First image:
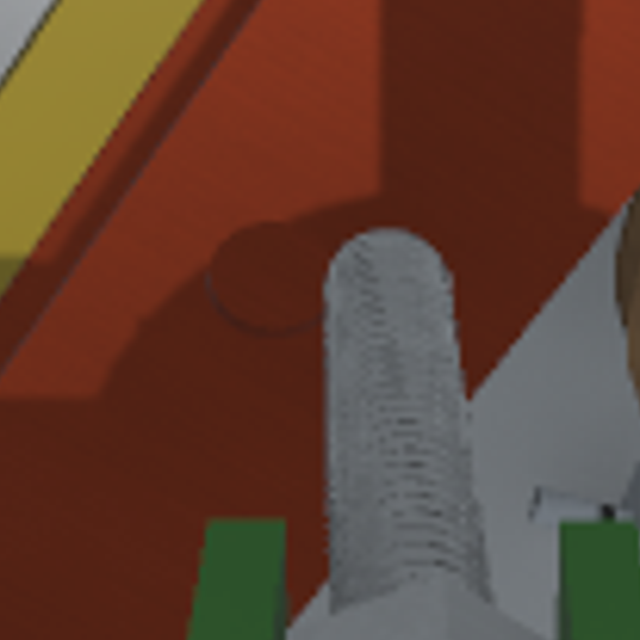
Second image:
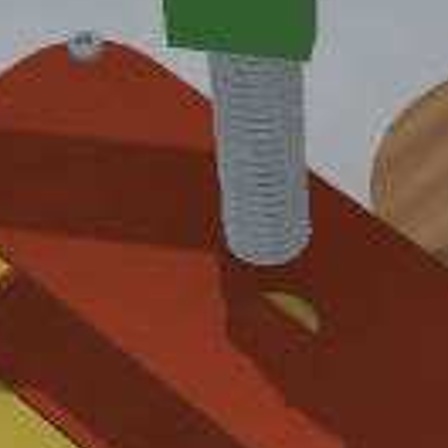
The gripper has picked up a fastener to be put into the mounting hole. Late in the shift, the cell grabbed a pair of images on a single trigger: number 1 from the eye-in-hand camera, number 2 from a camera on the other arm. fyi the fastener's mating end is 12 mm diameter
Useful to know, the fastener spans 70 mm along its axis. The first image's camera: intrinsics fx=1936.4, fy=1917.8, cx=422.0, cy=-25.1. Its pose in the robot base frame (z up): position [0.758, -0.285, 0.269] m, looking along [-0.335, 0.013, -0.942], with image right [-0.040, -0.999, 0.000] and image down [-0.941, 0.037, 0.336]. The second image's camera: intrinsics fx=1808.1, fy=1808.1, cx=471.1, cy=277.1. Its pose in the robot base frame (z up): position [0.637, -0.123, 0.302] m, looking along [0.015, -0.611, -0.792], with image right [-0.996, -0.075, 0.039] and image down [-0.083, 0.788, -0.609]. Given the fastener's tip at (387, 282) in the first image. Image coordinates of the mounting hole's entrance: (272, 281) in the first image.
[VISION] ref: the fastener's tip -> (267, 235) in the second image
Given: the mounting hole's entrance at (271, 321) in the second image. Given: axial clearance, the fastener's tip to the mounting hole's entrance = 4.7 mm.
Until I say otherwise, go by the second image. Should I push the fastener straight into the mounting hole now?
Not yet. Swing the fastener's back end 3 deg toward the viewer, pivoting on its tip. Shift the fastener 11.4 mm toward the viewer. Then guide it straight in.
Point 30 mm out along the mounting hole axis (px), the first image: (246, 456)
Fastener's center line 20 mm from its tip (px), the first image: (395, 395)
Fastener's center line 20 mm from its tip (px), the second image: (260, 132)
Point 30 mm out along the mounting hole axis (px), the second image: (259, 177)
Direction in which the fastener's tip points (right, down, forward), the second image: [-0.04, 0.65, 0.76]
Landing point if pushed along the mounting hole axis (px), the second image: (269, 255)
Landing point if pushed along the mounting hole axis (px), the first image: (387, 259)
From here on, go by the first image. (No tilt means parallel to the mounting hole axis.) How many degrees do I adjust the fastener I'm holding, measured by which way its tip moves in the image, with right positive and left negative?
3°
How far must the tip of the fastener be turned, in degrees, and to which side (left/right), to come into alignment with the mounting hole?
3 degrees, right
